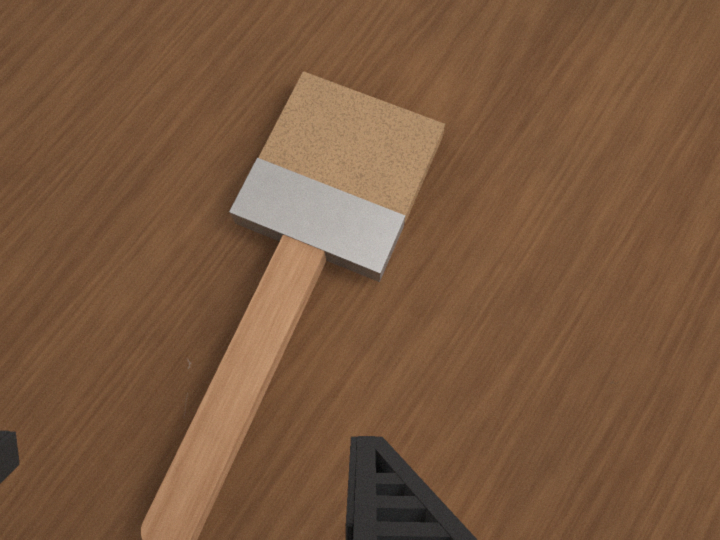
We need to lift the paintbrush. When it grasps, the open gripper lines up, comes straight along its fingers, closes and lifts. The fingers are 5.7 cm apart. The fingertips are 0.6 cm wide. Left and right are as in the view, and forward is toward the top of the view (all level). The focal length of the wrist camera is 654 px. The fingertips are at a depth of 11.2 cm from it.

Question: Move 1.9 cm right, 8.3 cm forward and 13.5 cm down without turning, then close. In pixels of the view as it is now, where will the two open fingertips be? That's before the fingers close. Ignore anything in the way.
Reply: [263, 245] and [404, 247]

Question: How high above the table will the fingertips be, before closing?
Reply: 0.6 cm

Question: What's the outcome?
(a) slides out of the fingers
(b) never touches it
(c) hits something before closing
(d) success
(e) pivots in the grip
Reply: d

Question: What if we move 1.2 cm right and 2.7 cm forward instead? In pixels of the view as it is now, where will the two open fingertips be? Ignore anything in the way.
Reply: [106, 295] and [417, 298]

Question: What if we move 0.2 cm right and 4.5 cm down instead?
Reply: [121, 453] and [361, 456]
